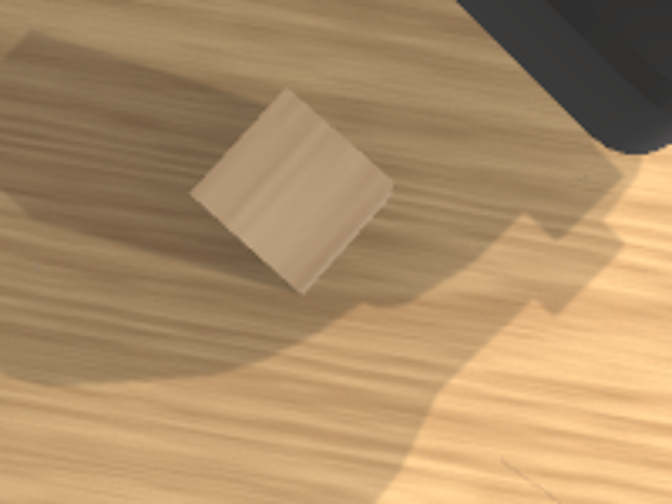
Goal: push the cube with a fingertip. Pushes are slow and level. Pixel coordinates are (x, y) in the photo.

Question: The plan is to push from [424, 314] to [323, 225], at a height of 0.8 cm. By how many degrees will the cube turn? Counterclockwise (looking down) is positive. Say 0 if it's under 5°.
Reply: 0
